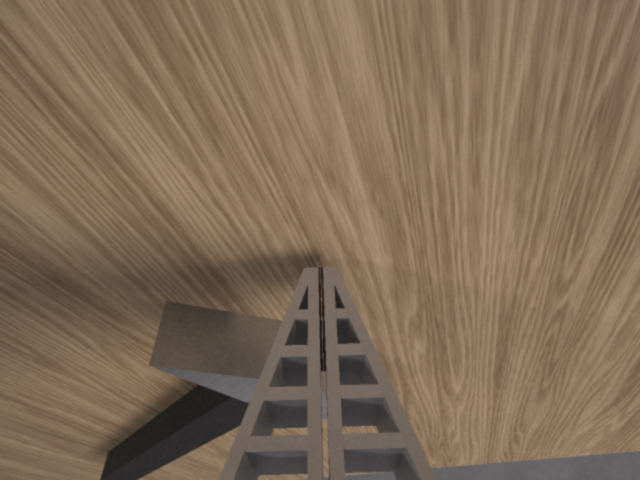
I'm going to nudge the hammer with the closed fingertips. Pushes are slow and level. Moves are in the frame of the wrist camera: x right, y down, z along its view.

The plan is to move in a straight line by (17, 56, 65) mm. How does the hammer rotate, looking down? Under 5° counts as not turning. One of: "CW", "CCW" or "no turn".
CW

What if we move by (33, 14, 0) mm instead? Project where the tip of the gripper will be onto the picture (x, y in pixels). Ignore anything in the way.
(424, 325)
